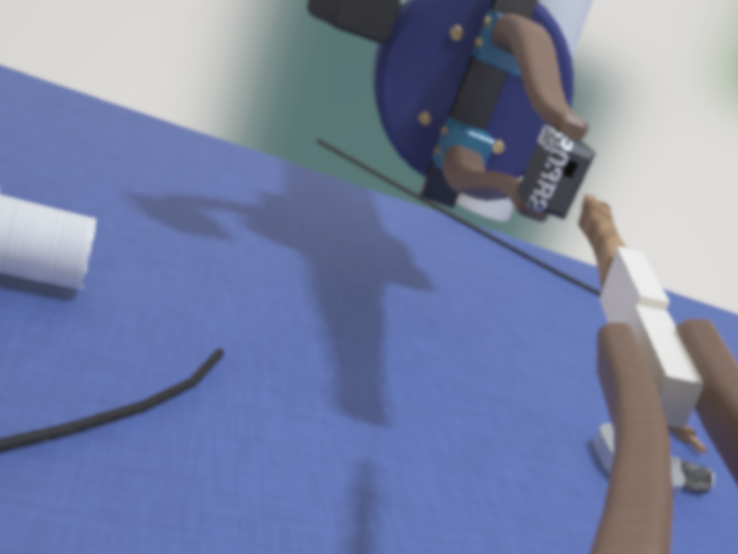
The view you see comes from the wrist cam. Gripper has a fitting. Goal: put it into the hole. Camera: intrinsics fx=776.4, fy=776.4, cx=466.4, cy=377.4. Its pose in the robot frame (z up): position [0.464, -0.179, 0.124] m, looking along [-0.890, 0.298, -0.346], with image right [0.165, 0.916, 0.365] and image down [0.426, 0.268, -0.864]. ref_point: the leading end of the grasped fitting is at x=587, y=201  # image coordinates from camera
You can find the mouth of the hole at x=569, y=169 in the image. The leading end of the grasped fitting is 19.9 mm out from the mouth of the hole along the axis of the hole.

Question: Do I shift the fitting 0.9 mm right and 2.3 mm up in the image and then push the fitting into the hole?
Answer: No. Tilt the fitting's tail end 9 degrees right, pivoting on its tip. Roll it 9 degrees clockwise, as seen from its tail end. Then make that move, and guide it straight in.

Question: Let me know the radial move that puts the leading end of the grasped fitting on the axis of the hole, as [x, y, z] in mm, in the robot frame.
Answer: [0.2, 0.0, 2.5]

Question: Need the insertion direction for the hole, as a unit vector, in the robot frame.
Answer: [-1.00, 0.00, 0.06]

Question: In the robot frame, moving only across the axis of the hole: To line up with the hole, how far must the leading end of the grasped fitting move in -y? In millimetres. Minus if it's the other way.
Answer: 0.0

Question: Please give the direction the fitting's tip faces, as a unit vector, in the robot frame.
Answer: [-0.98, 0.14, 0.12]

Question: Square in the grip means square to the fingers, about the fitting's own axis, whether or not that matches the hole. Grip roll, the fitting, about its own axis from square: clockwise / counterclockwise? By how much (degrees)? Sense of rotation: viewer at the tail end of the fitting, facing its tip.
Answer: Can't tell exactly from this view: somewhere between 37 degrees clockwise and 6 degrees clockwise. A closer look or another angle would help.
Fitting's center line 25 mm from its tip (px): x=603, y=237
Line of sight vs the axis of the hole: 21 degrees
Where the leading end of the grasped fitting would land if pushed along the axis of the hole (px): x=565, y=179
